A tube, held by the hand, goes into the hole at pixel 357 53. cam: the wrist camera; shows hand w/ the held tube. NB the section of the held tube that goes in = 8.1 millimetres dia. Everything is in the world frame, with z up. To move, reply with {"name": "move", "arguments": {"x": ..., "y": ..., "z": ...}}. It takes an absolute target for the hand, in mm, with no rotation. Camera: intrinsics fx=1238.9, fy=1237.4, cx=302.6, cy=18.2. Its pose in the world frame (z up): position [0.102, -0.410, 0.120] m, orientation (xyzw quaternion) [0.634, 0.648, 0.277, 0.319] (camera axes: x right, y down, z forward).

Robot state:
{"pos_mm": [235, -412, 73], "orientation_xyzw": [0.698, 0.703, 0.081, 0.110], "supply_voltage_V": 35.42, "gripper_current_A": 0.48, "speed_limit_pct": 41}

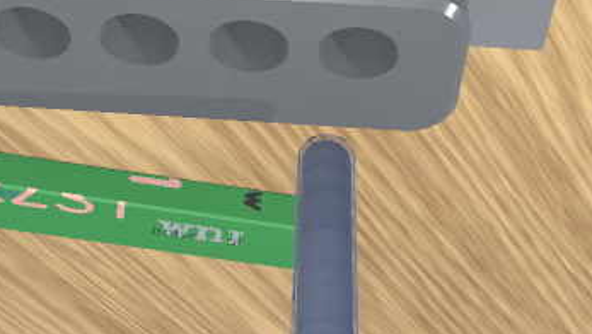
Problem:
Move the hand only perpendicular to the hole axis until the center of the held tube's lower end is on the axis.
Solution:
{"name": "move", "arguments": {"x": 222, "y": -408, "z": 73}}
